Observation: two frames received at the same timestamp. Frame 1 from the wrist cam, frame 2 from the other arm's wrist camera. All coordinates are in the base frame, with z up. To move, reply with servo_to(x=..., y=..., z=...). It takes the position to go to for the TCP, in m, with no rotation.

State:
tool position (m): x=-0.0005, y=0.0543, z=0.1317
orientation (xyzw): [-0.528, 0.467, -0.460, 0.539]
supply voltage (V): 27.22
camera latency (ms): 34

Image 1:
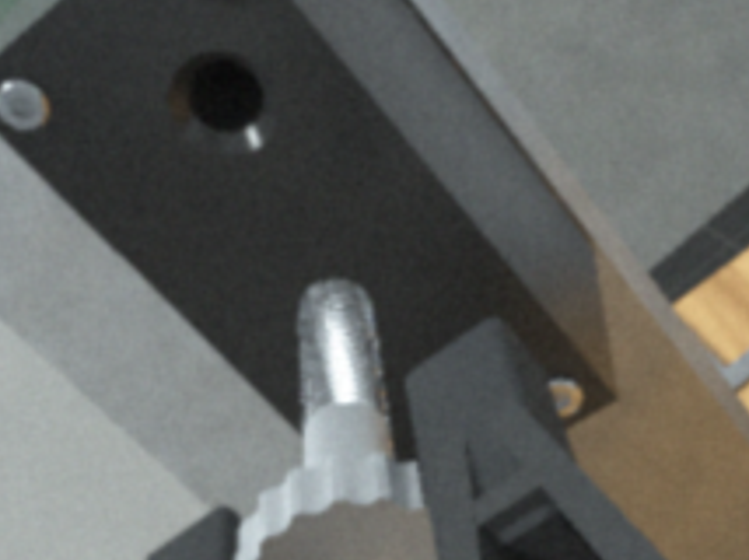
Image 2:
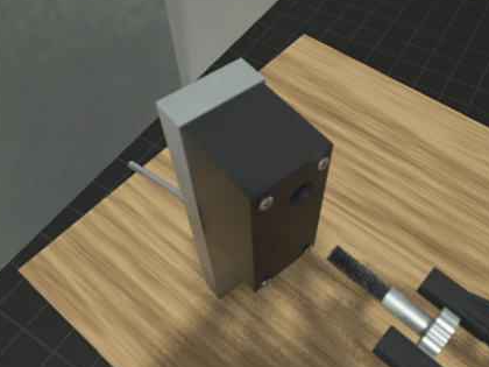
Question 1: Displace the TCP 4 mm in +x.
servo_to(x=0.0035, y=0.0543, z=0.1317)
